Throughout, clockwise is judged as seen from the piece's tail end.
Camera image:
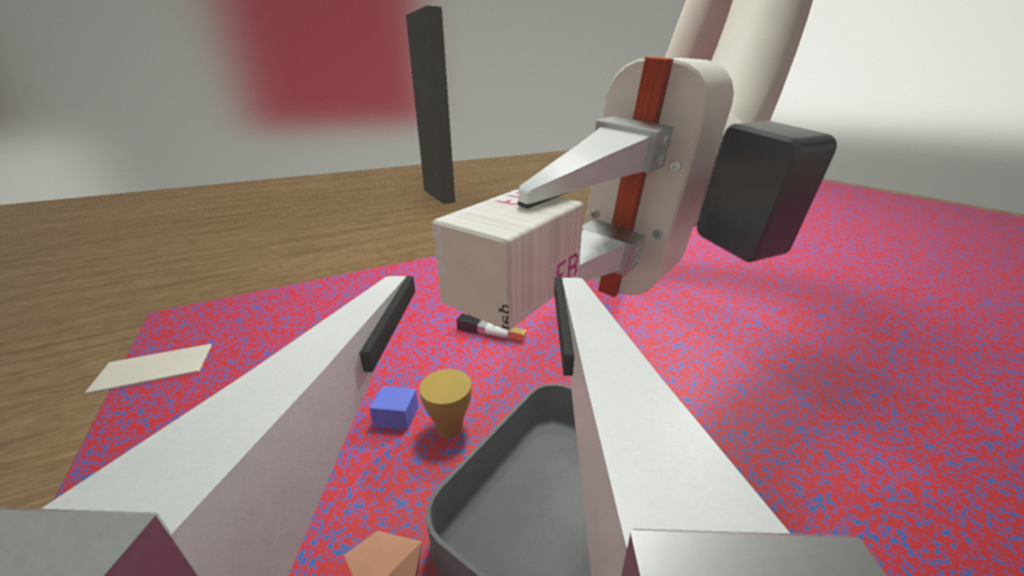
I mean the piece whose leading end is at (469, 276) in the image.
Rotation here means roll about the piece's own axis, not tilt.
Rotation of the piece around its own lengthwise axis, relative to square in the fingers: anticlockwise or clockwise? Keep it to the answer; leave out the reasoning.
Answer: clockwise
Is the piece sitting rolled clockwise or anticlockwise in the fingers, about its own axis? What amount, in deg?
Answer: 5° clockwise
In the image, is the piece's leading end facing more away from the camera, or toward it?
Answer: toward
